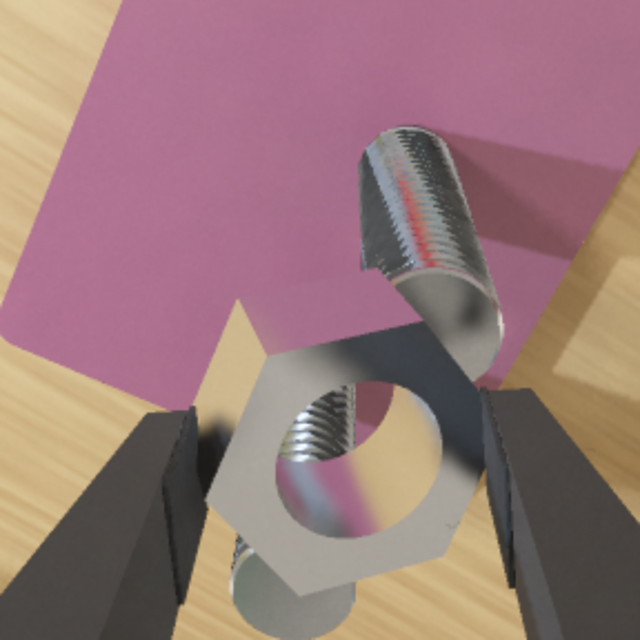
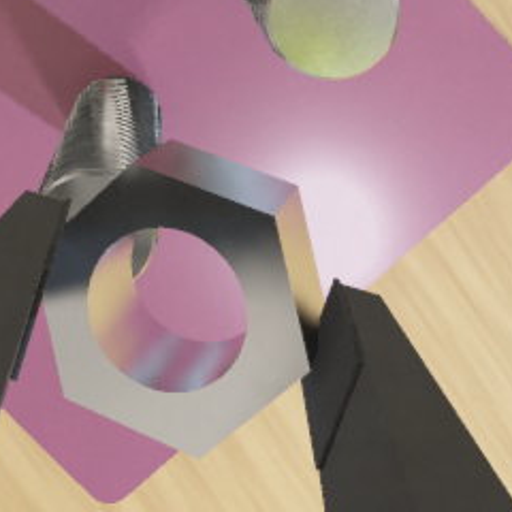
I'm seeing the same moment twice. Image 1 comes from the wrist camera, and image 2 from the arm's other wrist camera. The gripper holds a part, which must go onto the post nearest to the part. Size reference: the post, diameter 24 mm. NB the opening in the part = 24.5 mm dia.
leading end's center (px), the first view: (321, 392)
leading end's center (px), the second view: (201, 269)
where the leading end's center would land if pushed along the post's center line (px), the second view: (199, 246)
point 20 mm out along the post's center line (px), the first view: (444, 396)
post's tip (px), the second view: (91, 235)
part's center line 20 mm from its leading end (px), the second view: (166, 309)
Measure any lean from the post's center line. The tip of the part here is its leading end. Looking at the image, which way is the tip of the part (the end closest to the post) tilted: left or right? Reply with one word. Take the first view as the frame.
left
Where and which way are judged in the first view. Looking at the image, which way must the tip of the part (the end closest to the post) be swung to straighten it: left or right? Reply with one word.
right
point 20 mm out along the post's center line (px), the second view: (81, 281)
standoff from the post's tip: 10.3 mm
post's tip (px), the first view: (433, 333)
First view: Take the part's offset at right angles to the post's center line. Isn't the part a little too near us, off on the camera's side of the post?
No
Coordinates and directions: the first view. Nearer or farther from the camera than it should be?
farther
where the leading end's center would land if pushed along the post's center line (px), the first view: (322, 361)
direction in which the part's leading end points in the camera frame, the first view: [-0.25, -0.25, 0.93]
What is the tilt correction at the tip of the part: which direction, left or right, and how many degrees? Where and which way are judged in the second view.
Left, 17°
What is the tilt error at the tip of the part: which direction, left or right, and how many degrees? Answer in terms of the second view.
Right, 17°
